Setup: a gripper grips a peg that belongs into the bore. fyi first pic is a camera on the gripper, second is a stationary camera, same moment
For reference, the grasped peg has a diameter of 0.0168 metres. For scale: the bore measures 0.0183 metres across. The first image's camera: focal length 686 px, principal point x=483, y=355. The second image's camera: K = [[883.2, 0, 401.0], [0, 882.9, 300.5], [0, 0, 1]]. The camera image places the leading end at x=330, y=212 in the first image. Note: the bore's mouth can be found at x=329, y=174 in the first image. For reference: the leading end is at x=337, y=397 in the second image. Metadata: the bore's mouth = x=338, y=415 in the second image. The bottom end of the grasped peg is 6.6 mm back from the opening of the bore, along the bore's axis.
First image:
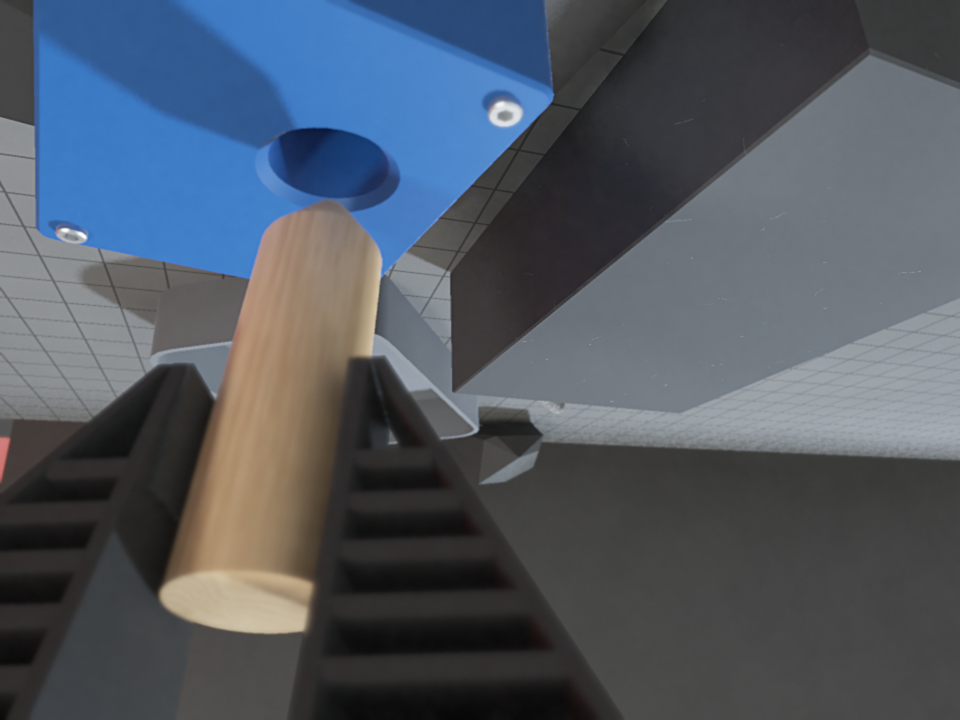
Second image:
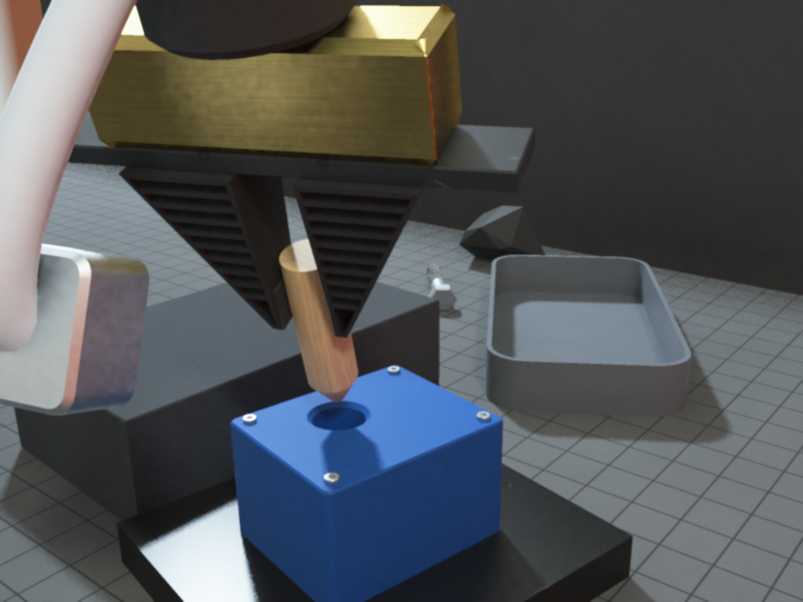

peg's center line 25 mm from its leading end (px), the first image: x=305, y=338
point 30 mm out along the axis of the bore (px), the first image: x=319, y=357
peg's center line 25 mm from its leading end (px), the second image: x=325, y=341
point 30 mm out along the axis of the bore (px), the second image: x=335, y=333
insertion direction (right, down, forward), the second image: [0.01, 0.94, 0.34]
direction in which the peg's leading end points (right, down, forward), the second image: [0.11, 0.78, 0.61]
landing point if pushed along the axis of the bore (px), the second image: x=338, y=414
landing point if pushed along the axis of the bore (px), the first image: x=332, y=175
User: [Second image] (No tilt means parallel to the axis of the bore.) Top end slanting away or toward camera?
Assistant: toward
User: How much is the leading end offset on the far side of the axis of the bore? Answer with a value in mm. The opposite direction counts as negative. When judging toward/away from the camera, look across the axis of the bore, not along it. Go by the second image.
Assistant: 0.5
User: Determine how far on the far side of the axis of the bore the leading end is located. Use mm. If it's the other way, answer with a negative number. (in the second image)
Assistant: 0.5
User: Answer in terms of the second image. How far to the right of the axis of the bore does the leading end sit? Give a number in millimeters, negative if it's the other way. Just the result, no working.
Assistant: -0.2
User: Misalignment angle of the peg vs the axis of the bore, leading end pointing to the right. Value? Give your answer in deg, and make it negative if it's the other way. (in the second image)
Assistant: 7
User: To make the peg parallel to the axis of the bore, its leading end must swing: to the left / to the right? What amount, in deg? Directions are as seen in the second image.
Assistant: 7° left
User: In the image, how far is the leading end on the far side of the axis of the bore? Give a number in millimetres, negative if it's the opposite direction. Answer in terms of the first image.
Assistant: 0.3
